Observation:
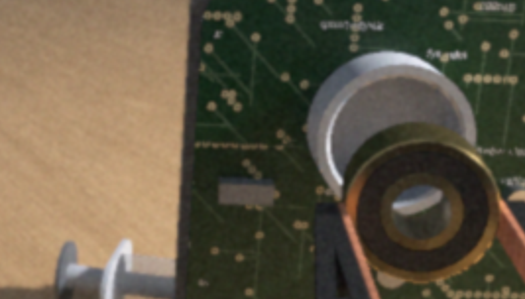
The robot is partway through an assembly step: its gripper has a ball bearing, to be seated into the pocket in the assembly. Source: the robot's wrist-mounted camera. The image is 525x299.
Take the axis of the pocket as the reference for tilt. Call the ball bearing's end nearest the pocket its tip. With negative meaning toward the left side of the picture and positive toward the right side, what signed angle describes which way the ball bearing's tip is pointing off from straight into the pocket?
+8°
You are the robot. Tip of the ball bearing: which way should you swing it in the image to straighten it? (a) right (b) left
b
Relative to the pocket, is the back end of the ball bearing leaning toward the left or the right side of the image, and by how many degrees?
Toward the left side, 8 degrees
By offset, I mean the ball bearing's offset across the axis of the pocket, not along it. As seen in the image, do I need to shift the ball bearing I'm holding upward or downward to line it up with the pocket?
upward
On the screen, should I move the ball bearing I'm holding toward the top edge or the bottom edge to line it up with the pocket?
top
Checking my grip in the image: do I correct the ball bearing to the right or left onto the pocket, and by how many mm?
Right, 2.8 mm
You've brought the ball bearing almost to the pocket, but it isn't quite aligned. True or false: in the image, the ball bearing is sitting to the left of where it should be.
True
